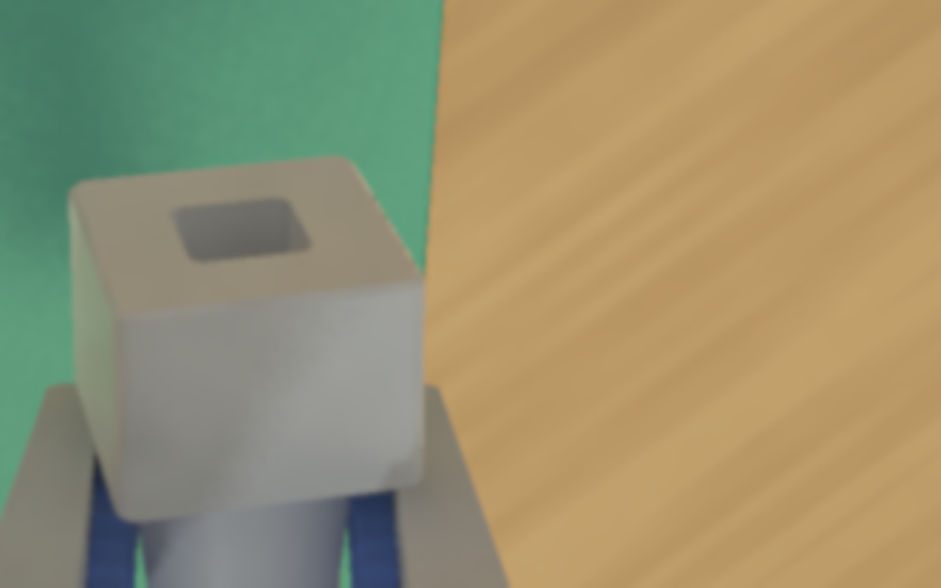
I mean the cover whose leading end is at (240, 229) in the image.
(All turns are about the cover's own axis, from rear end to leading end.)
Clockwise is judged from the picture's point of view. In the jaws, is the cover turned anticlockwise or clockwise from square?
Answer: Anticlockwise
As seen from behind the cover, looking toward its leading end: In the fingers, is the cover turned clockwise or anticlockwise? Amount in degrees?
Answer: Clockwise, 12°
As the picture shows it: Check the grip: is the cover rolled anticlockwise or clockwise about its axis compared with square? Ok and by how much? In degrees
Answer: Anticlockwise, 12°
